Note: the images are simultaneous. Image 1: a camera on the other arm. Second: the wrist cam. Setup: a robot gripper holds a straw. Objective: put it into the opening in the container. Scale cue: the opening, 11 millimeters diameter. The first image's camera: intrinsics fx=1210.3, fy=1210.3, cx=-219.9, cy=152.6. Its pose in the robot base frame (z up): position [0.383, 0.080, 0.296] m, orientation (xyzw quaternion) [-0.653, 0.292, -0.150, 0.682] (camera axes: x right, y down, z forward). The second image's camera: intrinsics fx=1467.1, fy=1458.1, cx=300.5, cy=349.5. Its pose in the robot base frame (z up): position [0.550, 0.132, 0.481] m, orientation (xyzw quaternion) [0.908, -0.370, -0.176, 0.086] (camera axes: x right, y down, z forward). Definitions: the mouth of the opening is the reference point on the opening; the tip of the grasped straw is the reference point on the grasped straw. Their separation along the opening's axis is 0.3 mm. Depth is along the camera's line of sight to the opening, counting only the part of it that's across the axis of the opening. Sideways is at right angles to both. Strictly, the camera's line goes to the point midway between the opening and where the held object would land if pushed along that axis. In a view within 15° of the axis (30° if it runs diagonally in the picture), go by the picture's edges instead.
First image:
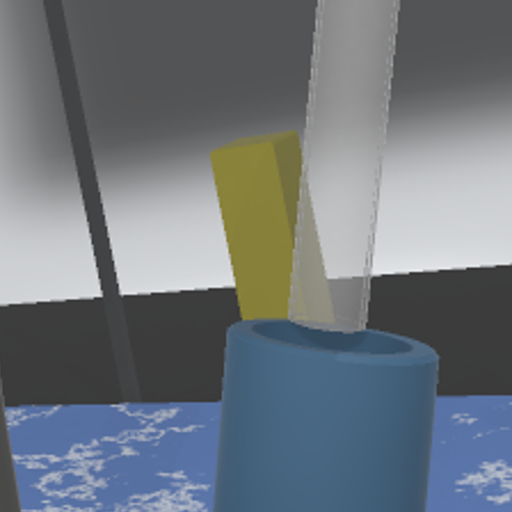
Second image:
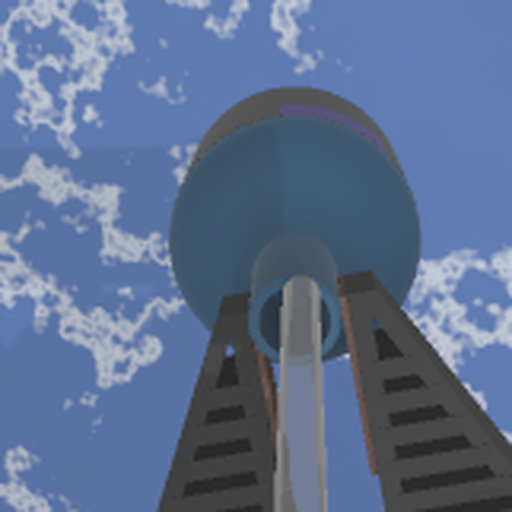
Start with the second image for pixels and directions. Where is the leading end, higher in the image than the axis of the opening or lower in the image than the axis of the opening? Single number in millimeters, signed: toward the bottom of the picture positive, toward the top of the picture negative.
-5

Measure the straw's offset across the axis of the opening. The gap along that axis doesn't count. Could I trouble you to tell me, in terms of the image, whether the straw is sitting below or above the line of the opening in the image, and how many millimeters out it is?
Above, 5 mm

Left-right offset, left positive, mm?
-1 mm

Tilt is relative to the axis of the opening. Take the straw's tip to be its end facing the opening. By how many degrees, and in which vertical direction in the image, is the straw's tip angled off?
3.8° up

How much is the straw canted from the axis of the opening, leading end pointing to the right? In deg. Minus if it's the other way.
0.2

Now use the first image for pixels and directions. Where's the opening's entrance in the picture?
[330, 337]

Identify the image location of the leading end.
[326, 322]

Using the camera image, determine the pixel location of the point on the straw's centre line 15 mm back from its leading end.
[345, 130]

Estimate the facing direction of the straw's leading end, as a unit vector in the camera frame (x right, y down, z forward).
[-0.04, 0.99, 0.12]

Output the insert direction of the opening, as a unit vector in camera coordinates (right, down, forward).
[-0.06, 1.00, 0.05]

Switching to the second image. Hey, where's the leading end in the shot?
[300, 293]

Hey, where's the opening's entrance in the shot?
[294, 321]

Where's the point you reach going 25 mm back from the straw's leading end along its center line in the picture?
[300, 349]

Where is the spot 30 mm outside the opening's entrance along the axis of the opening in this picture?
[294, 380]

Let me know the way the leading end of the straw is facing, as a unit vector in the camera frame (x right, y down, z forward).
[0.00, -0.34, 0.94]

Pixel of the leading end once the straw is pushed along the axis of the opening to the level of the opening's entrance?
[300, 292]

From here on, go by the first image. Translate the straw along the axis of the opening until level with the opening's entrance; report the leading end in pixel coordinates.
[325, 326]
